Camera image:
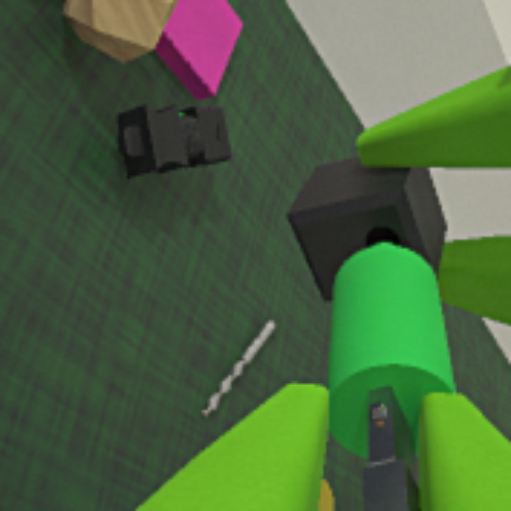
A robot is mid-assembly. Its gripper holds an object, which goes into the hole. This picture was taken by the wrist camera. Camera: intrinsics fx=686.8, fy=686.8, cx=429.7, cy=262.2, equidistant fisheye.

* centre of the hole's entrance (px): (382, 242)
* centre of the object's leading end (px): (384, 257)
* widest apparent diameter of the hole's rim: 35 px
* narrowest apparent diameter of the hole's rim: 30 px
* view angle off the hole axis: 32.0°
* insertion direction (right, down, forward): [0.12, -0.52, 0.84]
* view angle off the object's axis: 29.5°
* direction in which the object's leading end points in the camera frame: [-0.08, -0.50, 0.86]
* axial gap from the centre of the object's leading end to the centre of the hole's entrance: 4.7 mm
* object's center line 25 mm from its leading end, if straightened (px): (359, 331)
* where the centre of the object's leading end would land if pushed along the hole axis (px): (388, 245)
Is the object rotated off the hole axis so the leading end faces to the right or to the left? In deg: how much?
10.2° left
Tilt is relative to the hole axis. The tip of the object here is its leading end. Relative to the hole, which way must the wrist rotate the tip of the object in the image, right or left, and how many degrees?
Right, 10.2 degrees
